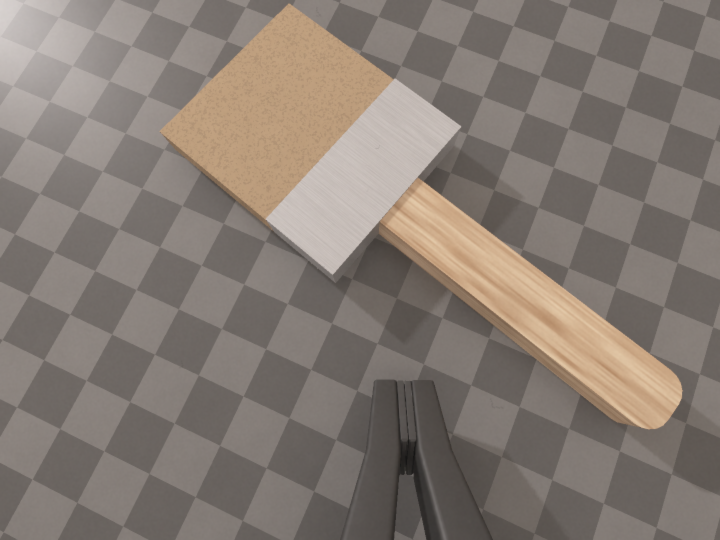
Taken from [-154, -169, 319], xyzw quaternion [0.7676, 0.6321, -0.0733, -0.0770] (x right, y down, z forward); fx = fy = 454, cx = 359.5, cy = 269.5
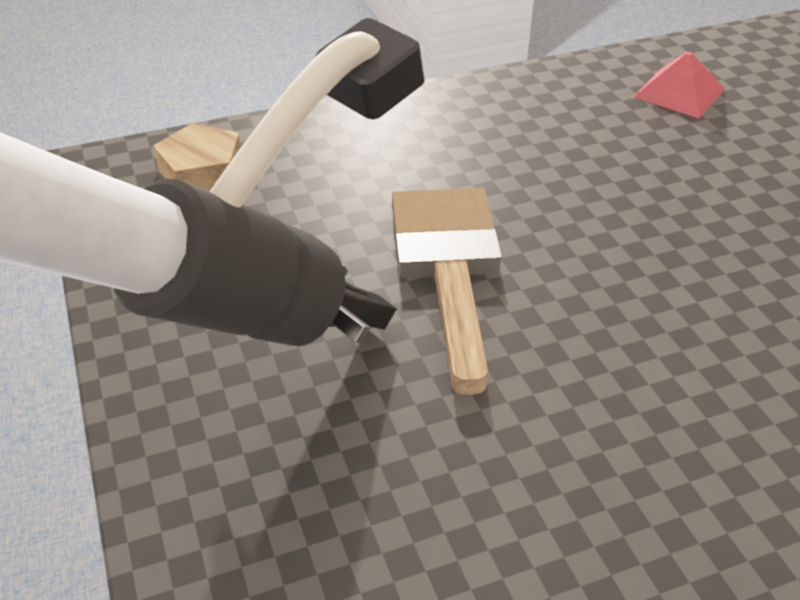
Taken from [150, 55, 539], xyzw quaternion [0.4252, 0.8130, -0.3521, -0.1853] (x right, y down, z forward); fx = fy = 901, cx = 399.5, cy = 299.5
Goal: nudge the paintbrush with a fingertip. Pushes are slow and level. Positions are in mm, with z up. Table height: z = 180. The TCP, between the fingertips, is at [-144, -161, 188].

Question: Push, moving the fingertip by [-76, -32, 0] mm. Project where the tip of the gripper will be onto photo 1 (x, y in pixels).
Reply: [251, 170]

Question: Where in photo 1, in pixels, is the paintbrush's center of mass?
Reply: [378, 191]

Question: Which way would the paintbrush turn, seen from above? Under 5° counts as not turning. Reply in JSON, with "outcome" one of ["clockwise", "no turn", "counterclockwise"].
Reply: {"outcome": "clockwise"}
